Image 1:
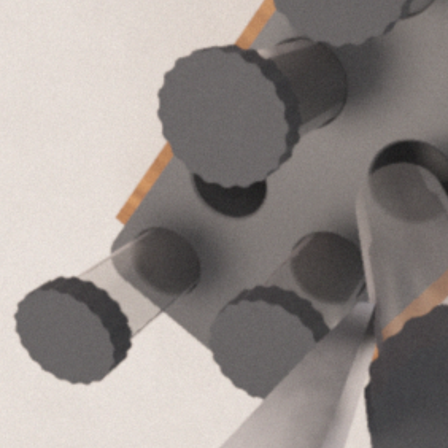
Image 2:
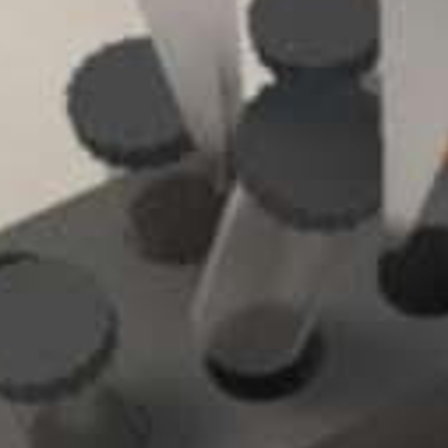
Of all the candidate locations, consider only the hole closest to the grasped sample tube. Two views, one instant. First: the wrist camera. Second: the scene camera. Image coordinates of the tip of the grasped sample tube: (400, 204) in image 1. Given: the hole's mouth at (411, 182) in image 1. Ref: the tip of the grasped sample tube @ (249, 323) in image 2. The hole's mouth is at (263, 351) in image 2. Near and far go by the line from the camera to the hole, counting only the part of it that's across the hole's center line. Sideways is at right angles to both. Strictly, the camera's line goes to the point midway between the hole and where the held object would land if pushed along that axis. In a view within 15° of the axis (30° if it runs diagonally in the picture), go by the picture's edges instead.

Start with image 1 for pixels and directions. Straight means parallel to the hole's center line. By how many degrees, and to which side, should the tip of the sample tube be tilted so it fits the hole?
21° to the right

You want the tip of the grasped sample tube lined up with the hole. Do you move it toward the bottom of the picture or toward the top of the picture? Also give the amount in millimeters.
1.7 mm up

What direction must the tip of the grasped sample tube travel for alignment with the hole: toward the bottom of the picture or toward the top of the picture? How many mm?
1.7 mm up

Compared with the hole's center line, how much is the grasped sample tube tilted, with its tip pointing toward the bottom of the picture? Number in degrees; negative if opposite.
-1
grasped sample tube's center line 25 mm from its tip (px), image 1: (413, 241)
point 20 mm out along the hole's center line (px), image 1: (395, 205)
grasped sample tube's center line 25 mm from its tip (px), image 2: (268, 276)
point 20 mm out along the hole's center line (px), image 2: (248, 303)
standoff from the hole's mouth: 14.3 mm
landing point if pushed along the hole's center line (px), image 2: (260, 357)
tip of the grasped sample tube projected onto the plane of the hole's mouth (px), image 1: (411, 187)

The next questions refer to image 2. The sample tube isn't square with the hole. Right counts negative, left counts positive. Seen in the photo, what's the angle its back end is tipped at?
-16°
